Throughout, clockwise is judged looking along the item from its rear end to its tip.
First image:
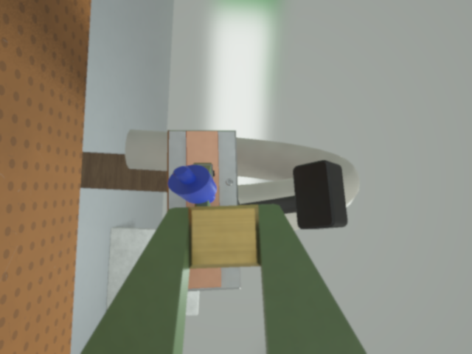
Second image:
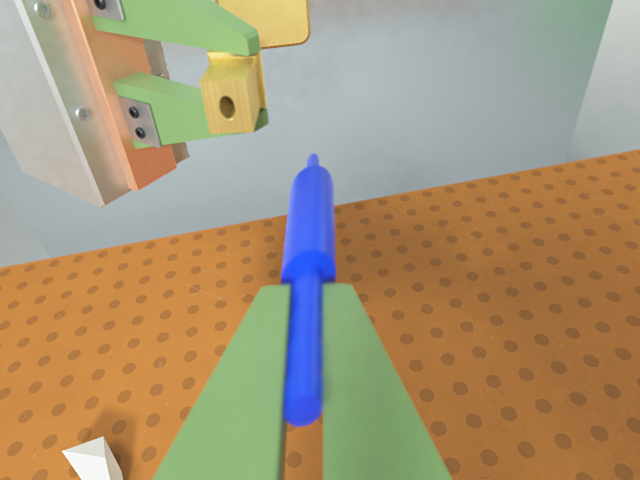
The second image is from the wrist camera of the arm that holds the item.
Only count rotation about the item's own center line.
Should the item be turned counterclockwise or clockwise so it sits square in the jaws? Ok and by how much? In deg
16.0° counterclockwise

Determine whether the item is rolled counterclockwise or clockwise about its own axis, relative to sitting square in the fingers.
clockwise
